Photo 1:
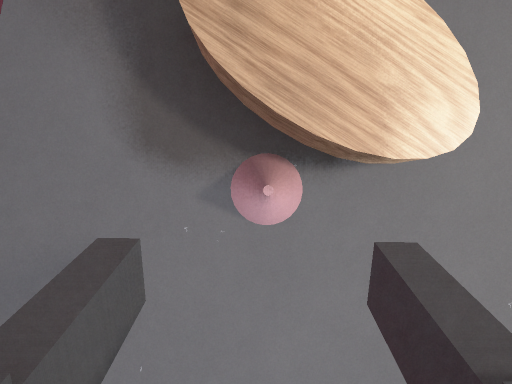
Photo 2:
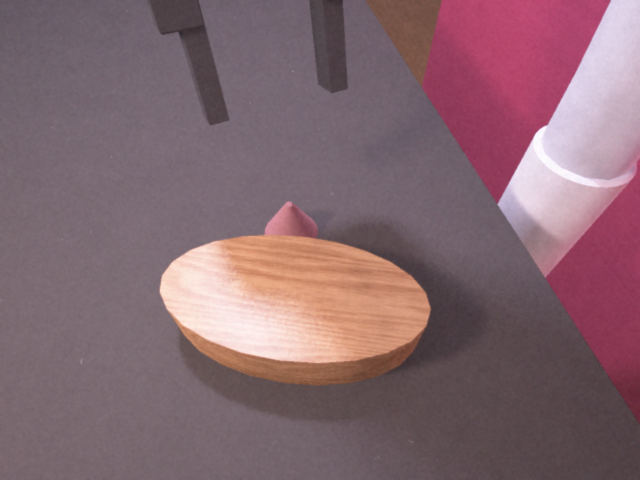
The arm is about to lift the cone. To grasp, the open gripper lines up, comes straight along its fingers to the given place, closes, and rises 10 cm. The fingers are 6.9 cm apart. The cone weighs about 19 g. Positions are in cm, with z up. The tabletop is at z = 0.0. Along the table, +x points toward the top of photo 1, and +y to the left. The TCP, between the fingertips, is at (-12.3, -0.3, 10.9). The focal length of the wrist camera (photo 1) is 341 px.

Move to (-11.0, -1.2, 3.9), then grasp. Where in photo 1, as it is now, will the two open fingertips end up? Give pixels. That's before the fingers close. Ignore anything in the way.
(206, 209) and (341, 211)

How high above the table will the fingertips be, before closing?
3.9 cm

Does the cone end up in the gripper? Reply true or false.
false

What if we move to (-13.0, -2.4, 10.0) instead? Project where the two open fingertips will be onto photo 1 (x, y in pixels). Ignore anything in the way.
(213, 281) and (421, 284)

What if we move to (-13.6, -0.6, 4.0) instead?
(193, 260) and (329, 262)
